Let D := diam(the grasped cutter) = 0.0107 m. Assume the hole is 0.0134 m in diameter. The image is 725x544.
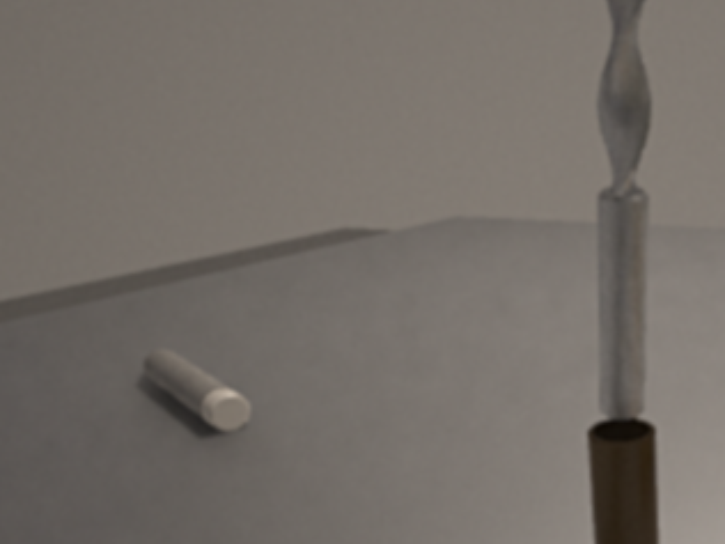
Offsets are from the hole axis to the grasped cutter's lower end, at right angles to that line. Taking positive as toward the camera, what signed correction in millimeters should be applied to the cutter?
+4.7 mm
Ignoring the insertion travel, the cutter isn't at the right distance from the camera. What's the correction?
Bring it closer to the camera.
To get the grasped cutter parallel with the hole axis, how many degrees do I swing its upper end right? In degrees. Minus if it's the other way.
-2.5
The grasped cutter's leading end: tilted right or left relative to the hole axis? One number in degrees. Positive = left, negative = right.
2.5
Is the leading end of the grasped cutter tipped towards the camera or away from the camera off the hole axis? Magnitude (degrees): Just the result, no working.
Away, 7.4°
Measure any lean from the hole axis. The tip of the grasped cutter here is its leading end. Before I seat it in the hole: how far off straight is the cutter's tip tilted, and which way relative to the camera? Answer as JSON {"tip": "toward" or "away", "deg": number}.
{"tip": "away", "deg": 7.4}
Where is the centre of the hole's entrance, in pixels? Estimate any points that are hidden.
(621, 430)
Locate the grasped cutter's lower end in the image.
(621, 411)
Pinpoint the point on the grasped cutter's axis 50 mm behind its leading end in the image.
(623, 199)
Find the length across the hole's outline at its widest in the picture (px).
58 px
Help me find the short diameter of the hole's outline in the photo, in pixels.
23 px
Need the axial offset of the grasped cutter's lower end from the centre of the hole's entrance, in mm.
2.6 mm
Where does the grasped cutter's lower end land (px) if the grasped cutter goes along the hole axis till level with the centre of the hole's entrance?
(622, 421)
